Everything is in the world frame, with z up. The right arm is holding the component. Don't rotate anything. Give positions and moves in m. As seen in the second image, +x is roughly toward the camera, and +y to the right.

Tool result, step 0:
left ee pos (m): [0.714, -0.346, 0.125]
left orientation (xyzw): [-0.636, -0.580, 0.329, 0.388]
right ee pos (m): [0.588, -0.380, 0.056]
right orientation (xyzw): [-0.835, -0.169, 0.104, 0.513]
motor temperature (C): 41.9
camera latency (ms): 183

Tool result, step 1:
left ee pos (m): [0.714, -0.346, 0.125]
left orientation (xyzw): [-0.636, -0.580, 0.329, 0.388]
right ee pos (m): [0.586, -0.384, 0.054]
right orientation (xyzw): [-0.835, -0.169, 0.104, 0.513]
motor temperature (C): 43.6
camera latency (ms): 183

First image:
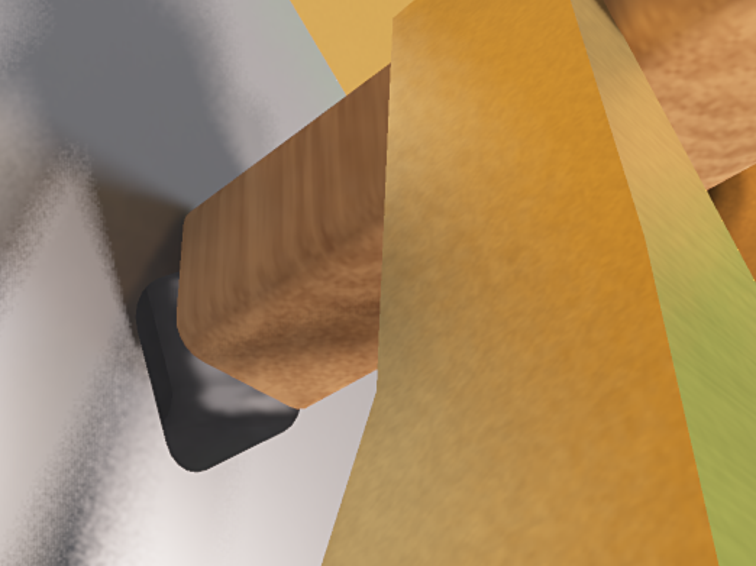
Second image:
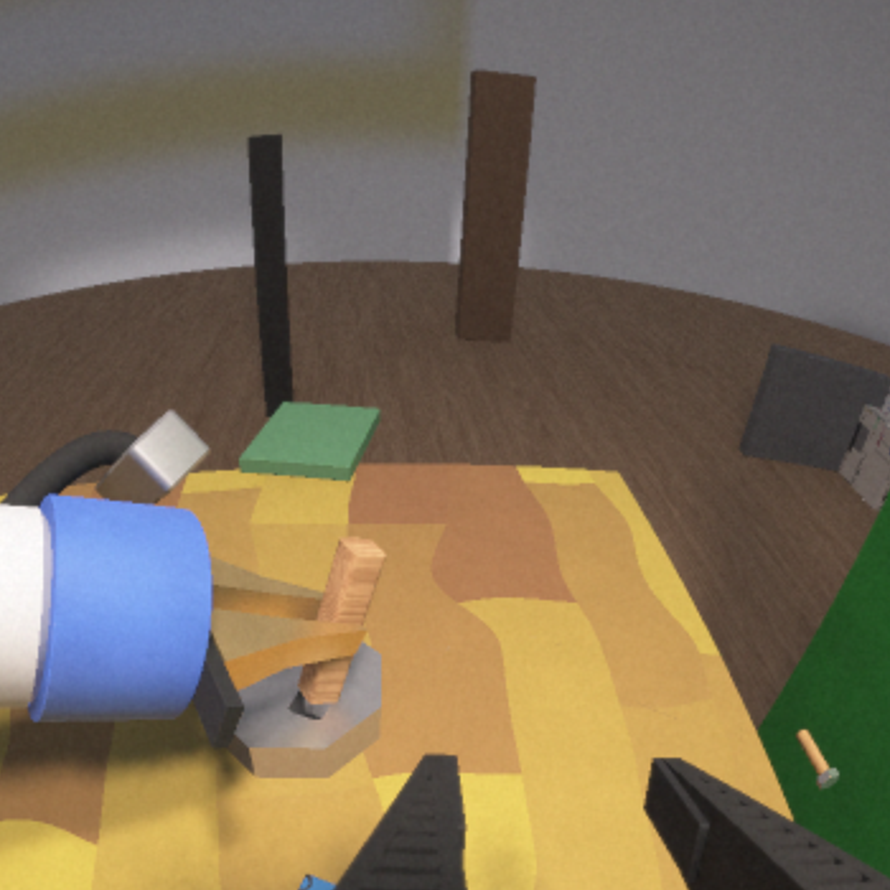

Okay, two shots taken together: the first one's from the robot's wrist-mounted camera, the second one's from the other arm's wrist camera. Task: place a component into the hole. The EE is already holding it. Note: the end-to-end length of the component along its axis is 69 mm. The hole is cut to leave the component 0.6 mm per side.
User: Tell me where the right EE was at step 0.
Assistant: [0.588, -0.380, 0.056]
